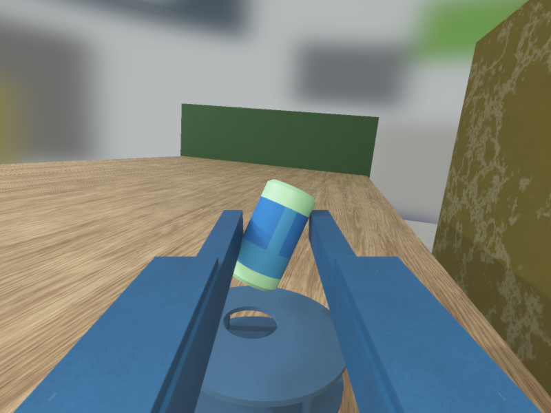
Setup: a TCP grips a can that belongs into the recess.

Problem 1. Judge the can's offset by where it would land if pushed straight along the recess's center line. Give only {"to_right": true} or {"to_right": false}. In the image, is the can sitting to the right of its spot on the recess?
{"to_right": false}

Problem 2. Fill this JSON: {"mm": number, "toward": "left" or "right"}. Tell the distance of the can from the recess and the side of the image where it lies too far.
{"mm": 1, "toward": "left"}

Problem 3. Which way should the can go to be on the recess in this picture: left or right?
right

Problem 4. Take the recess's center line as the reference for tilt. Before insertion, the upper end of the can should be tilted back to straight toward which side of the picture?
Left

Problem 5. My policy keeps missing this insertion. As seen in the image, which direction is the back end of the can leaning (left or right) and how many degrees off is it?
Right, 20 degrees

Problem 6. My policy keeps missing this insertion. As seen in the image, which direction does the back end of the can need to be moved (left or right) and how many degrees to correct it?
Left, 20 degrees

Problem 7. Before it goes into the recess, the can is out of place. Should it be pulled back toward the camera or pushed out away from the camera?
Pulled back

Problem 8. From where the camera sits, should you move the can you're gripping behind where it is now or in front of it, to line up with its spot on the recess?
In front

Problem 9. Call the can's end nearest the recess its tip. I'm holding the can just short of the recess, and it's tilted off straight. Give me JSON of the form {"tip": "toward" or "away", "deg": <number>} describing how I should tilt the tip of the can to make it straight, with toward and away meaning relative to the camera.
{"tip": "away", "deg": 12}

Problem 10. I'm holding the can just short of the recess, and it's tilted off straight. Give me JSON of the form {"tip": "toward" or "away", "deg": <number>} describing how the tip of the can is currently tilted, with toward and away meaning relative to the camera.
{"tip": "toward", "deg": 12}

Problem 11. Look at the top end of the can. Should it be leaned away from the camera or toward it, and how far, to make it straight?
Toward the camera, 12 degrees
